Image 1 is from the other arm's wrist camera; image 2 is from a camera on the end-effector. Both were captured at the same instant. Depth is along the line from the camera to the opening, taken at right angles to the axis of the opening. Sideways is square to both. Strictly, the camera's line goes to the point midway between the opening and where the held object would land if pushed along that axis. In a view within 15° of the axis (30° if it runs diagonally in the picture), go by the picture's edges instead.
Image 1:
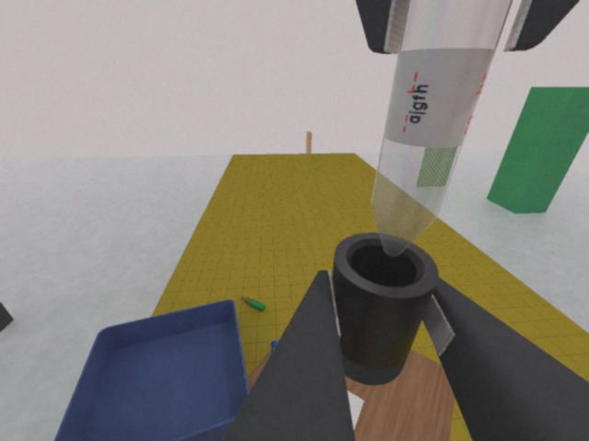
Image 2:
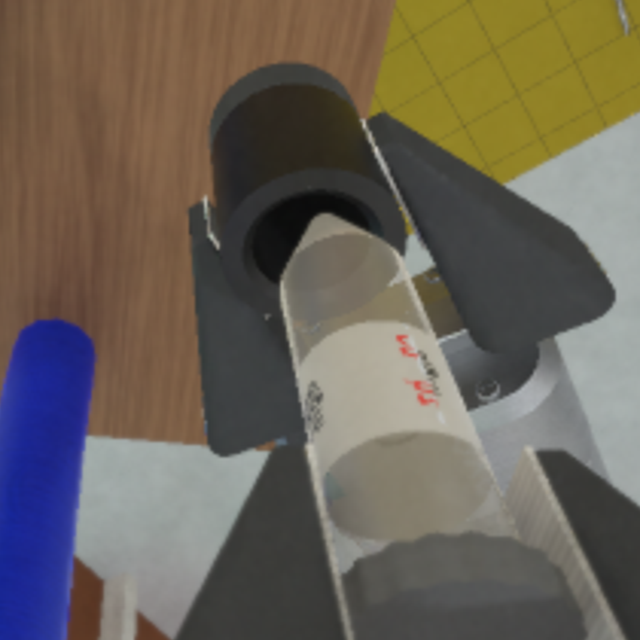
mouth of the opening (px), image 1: (383, 259)
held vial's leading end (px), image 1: (391, 252)
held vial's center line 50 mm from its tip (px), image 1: (429, 105)
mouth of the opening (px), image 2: (312, 250)
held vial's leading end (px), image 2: (324, 225)
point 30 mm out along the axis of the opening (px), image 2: (339, 354)
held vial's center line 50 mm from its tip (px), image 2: (383, 419)
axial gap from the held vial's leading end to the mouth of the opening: 0.2 mm
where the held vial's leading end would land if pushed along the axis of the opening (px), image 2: (324, 225)
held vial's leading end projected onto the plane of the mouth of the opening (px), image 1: (391, 252)
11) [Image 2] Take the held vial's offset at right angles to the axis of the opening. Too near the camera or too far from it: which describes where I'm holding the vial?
Too near the camera.
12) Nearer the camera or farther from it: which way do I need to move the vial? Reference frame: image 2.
Farther from it.
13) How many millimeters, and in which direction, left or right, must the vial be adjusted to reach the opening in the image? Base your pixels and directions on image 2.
3.3 mm, left
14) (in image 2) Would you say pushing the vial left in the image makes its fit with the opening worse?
No
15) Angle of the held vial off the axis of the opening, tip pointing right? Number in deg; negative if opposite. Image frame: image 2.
0
